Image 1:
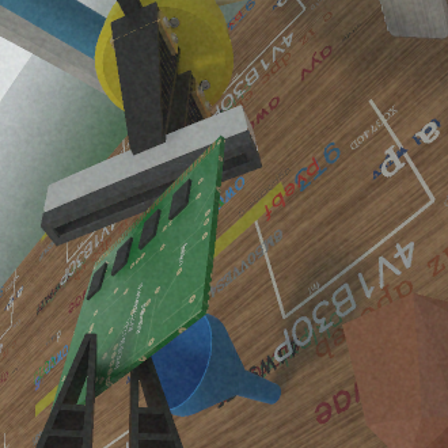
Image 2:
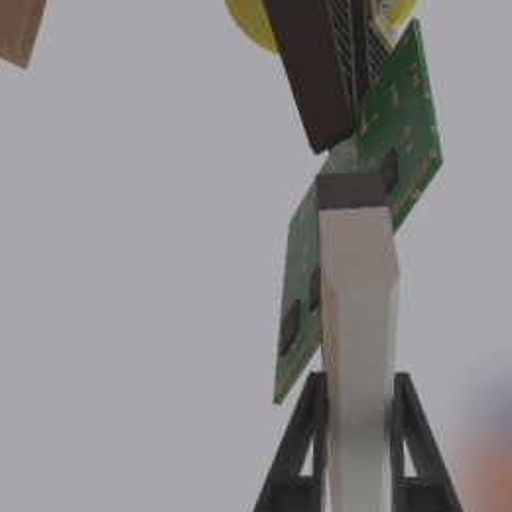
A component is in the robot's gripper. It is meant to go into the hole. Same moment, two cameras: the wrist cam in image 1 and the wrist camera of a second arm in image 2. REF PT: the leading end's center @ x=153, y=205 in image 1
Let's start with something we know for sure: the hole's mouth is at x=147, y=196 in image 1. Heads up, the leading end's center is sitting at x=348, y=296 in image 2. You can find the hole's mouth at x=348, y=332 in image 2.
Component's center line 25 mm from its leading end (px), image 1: x=141, y=260
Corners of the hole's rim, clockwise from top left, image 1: x=54, y=229, x=244, y=154, x=248, y=162, x=59, y=236
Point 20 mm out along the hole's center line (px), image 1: x=147, y=239
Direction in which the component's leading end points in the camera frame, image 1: [0.13, -0.70, 0.70]
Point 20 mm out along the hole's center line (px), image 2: x=339, y=256
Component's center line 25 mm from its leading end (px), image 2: x=348, y=220
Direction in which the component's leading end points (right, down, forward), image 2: [0.05, 0.65, -0.75]
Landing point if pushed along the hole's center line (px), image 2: x=351, y=322
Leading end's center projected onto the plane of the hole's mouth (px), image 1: x=153, y=192

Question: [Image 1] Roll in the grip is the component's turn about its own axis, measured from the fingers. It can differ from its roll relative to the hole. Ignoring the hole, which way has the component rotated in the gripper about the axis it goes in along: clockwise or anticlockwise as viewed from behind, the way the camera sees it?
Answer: clockwise

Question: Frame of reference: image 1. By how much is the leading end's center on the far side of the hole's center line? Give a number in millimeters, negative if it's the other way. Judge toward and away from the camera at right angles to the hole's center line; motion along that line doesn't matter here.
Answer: -1.7

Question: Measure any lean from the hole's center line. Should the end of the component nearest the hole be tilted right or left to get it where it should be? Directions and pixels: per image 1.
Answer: left

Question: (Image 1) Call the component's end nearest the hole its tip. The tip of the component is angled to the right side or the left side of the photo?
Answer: It is angled to the right side.

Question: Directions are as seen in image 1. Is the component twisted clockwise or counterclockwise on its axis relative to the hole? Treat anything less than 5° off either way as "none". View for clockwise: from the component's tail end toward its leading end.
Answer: Counterclockwise

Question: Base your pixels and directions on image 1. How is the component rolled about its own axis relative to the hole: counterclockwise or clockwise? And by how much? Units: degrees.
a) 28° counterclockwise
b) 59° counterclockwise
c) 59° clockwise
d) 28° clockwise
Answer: a

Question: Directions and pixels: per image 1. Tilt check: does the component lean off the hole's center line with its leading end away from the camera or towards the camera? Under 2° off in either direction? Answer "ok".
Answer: ok

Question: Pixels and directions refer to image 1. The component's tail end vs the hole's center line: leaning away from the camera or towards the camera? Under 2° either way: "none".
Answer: none

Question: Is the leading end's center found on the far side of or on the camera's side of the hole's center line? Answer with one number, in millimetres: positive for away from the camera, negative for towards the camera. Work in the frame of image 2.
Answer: -2.6
